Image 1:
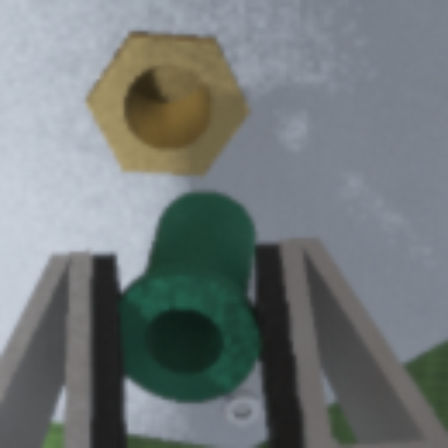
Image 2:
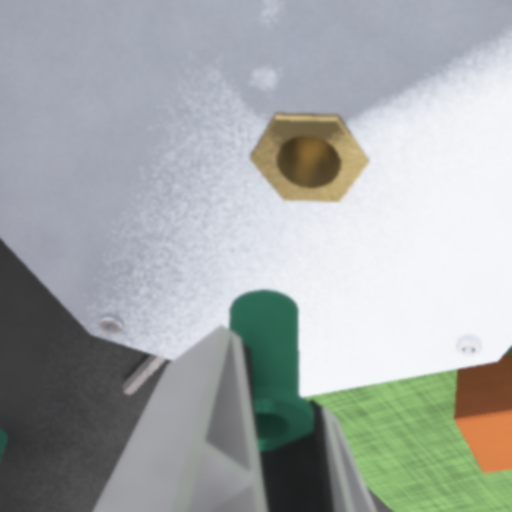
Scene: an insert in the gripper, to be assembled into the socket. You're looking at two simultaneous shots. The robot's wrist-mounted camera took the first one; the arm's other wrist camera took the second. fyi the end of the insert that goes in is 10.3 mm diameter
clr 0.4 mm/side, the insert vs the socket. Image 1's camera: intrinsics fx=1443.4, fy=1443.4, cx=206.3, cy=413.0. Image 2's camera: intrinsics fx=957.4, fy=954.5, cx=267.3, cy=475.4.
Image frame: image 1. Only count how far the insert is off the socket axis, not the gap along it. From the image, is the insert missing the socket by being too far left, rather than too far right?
No
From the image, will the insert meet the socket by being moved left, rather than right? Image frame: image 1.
Yes
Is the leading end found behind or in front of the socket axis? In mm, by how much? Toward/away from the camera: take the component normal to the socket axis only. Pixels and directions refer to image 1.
behind, 0.5 mm
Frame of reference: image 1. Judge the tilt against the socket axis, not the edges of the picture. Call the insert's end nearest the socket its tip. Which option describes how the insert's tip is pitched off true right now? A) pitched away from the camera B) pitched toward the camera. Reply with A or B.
B
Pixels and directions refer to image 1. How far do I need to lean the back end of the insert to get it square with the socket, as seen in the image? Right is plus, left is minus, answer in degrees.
8°
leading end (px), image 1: (206, 235)
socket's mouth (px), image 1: (168, 108)
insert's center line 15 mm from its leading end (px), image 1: (189, 314)
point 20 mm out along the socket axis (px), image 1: (170, 171)
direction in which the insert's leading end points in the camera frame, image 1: [0.10, -0.59, 0.80]
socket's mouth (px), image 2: (308, 162)
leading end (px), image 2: (264, 311)
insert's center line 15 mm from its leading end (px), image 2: (263, 397)
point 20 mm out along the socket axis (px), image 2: (291, 247)
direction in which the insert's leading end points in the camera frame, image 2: [0.01, -0.88, 0.47]
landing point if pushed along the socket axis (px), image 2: (298, 148)
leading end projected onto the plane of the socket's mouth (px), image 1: (195, 110)
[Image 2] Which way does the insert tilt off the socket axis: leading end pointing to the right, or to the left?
left
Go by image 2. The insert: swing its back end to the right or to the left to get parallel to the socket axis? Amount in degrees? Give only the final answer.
left, 9°
